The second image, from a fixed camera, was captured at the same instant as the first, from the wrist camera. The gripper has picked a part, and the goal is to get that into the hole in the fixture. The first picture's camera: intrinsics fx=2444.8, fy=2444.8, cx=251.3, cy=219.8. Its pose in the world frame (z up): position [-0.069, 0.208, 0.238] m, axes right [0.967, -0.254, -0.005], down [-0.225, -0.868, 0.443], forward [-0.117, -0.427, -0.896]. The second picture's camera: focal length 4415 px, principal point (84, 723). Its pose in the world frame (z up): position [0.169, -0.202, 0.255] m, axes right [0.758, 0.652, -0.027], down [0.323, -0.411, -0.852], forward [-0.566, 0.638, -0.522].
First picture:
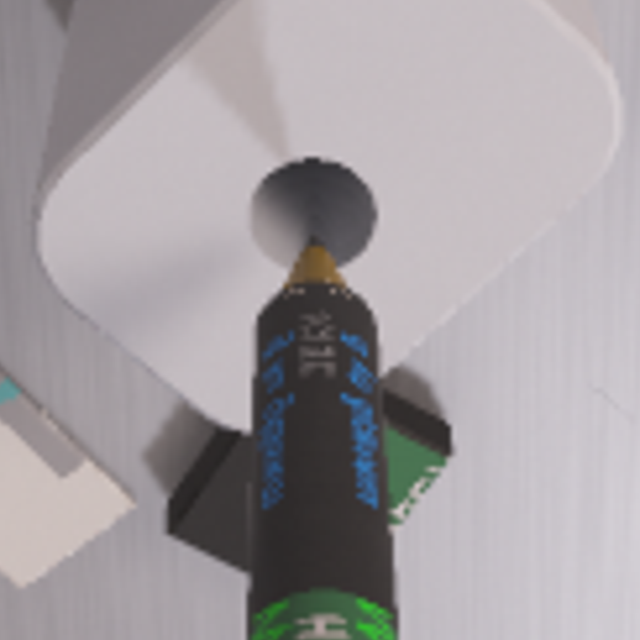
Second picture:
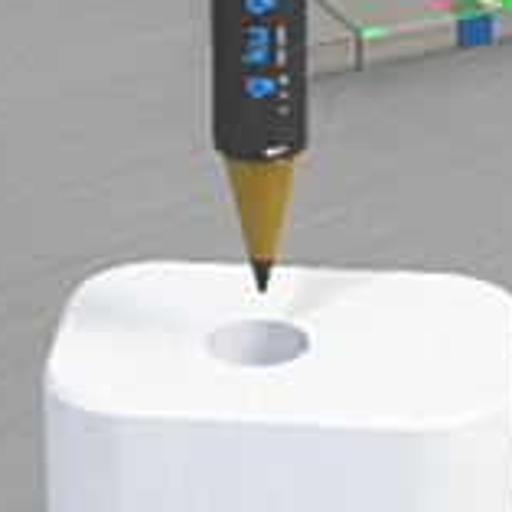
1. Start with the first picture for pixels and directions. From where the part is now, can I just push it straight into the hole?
No. Shift the part 0.7 mm away from the viewer. Then push it straight in.
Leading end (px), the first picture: (314, 239)
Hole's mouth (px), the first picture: (312, 216)
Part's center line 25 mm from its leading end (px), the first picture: (317, 391)
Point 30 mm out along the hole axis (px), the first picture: (319, 394)
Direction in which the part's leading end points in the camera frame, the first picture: [0.01, -0.44, 0.90]
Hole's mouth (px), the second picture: (257, 343)
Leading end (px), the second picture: (262, 291)
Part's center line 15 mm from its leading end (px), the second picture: (260, 156)
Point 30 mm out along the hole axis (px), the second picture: (255, 73)
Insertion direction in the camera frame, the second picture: [0.03, 0.85, 0.52]
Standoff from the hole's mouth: 5.7 mm
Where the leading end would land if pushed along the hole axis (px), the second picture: (262, 341)
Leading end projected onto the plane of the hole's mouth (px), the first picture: (312, 209)
